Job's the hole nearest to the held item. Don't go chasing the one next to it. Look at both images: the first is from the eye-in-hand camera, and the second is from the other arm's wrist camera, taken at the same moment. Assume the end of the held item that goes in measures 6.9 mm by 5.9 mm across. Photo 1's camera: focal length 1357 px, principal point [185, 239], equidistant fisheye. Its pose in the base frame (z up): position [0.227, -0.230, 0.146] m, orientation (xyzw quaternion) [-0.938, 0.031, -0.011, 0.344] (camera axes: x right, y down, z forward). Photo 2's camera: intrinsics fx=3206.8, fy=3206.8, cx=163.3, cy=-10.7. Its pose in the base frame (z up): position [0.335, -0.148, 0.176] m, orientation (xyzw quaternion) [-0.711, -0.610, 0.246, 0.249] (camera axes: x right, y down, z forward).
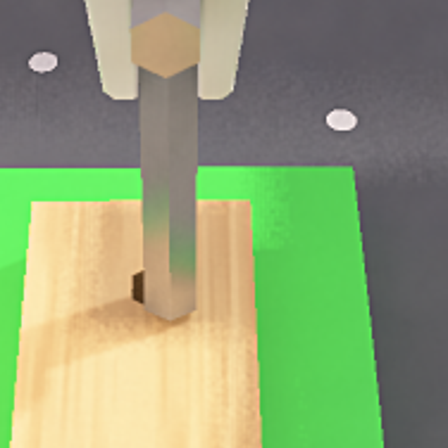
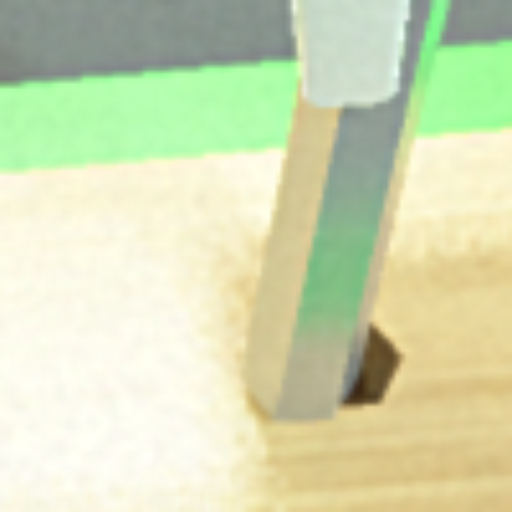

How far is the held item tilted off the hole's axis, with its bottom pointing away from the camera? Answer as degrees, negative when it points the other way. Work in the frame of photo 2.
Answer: -1
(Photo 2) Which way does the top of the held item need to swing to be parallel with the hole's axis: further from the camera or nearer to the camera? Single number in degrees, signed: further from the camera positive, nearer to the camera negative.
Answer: -1
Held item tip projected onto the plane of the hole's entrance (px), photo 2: [297, 387]
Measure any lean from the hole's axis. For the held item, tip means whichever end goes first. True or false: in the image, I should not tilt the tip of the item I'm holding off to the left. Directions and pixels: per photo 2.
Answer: True
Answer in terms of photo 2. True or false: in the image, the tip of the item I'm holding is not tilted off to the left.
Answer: False
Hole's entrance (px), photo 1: [158, 287]
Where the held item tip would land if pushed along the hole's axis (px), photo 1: [170, 305]
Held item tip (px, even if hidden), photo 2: [297, 382]
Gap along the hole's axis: 1 mm
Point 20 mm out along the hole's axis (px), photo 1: [155, 172]
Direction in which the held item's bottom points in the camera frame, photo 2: [-0.09, 0.66, 0.75]
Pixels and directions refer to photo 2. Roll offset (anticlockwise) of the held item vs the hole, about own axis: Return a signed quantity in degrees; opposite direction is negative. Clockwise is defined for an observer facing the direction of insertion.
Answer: 0
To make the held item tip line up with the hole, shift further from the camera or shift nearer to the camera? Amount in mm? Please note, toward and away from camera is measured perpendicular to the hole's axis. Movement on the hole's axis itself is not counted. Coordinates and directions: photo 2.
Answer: Further, 2 mm
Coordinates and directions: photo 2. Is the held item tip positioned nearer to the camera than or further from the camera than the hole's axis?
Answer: Nearer
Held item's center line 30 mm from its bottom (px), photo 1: [168, 94]
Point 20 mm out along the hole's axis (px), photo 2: [340, 151]
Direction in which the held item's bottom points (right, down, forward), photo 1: [0.00, 0.75, 0.66]
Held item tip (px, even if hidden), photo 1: [170, 302]
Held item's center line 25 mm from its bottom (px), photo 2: [357, 110]
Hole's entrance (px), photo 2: [342, 362]
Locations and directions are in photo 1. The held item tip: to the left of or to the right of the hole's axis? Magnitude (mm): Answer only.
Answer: Right, 1 mm
